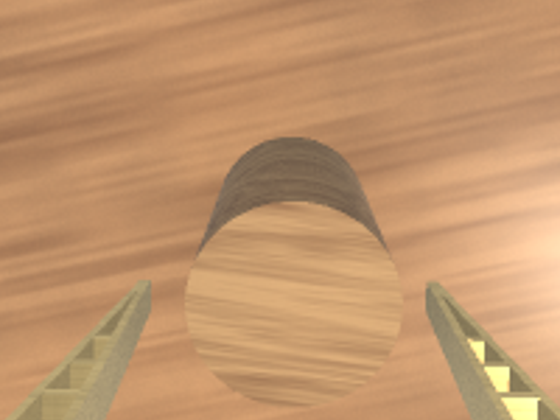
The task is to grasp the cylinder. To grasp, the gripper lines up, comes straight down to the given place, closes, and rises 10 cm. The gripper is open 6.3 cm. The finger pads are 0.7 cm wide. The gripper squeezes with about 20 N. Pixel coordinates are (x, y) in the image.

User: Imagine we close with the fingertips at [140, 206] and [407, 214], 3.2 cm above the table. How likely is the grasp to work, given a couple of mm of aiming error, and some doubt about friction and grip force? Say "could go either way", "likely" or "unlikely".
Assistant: likely
